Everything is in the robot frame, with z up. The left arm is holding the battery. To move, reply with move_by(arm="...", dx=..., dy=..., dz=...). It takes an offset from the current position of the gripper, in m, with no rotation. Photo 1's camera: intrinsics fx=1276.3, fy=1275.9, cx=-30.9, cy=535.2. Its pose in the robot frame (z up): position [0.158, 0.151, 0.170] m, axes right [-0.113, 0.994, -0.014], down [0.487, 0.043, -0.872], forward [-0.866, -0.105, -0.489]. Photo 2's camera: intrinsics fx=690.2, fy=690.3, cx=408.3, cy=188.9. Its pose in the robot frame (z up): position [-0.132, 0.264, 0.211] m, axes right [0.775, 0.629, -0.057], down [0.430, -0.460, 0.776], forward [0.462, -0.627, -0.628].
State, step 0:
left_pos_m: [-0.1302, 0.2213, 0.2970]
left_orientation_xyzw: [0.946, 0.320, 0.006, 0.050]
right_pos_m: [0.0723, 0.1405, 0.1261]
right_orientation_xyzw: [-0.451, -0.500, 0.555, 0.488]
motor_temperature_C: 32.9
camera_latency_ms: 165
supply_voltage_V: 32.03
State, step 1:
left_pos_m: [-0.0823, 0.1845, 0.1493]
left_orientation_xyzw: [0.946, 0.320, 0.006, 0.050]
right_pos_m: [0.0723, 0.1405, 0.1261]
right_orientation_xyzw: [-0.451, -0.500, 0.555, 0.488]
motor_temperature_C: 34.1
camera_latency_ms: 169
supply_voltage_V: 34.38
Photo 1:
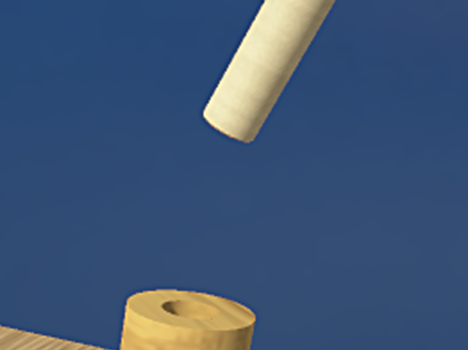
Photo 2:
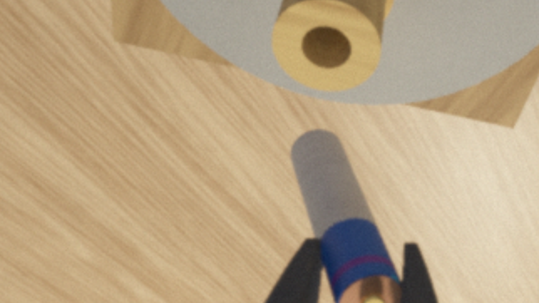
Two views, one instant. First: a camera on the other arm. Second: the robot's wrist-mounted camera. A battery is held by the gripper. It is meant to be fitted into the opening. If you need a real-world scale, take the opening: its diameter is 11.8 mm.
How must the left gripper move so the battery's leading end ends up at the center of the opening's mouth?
move_by(arm="left", dx=-0.0004, dy=-0.0042, dz=-0.0351)
